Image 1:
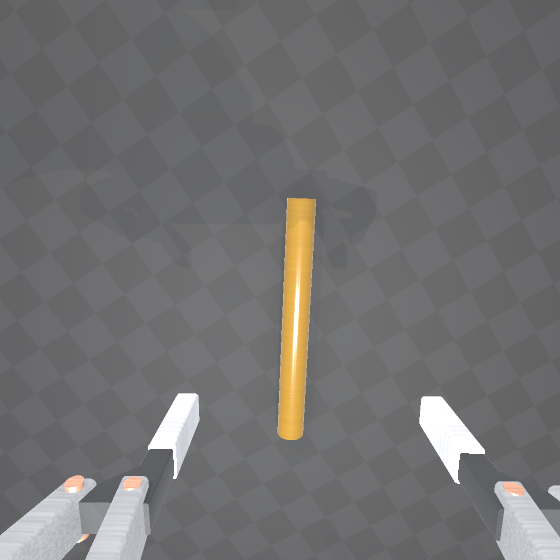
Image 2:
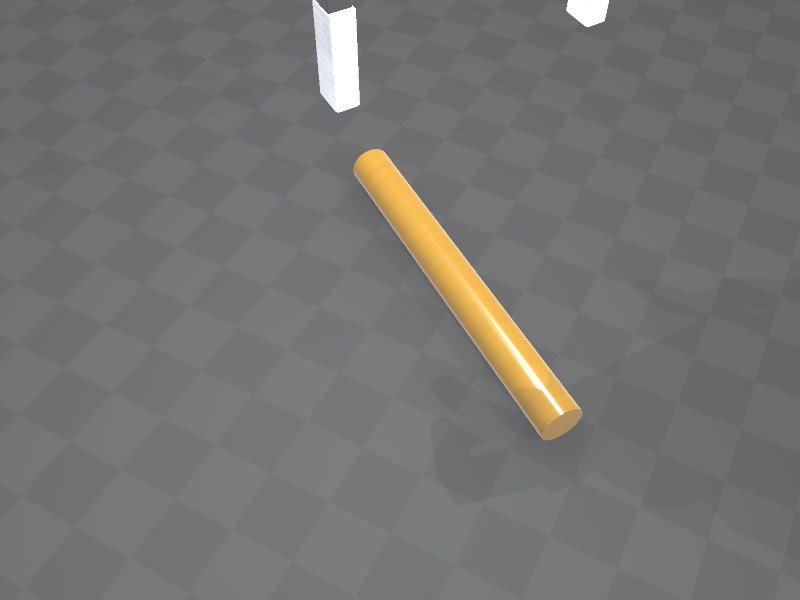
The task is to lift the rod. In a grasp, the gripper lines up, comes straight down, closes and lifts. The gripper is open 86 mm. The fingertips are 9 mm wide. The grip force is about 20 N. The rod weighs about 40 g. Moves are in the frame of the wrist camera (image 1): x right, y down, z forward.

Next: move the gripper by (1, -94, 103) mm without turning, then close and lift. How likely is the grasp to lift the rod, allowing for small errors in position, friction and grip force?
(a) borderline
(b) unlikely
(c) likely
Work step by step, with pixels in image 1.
Open fingertips: (233, 213) and (364, 214)
Their height above the table: 4 mm
Way in: clear.
The fingers overlap it by 15 mm from their tips.
Width at the pads: 18 mm
Once gripped, the pads press on it head-on.
Weight: about 40 g
Center of mass: (295, 322), 73 mm horizontally from the middle of where it's gripped
The pads can hold that.
Answer: c

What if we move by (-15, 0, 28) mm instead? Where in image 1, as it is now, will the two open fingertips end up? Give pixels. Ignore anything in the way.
(178, 387) and (364, 389)

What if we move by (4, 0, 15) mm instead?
(215, 396) and (416, 398)
